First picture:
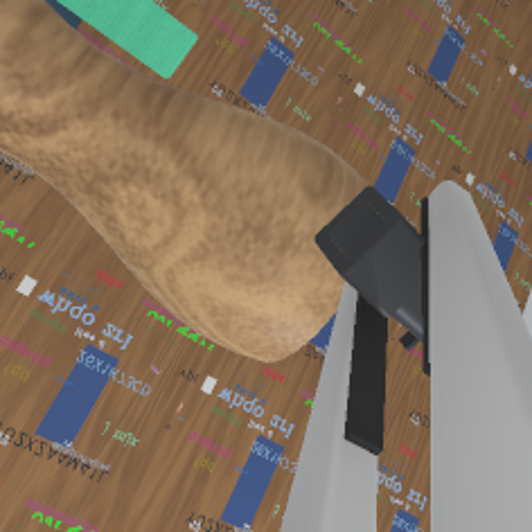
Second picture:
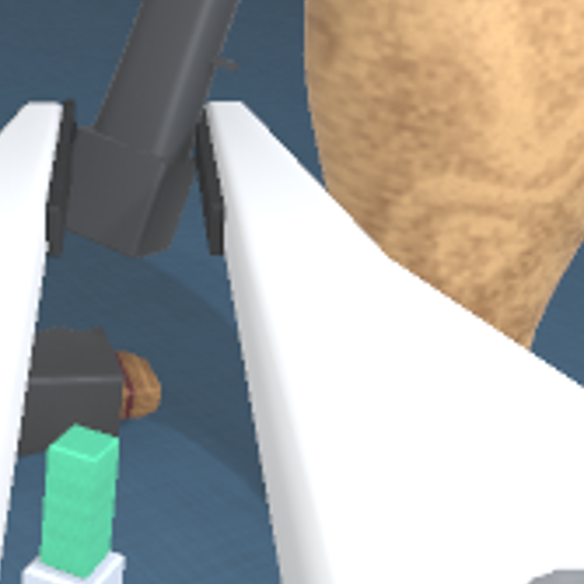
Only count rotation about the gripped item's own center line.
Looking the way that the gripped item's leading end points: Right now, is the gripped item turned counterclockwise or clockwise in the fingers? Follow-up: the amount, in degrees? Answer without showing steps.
23° clockwise

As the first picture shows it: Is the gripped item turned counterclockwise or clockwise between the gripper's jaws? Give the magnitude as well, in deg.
23° counterclockwise

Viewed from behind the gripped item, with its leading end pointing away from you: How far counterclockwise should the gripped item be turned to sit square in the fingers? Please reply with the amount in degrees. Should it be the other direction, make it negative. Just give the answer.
+23
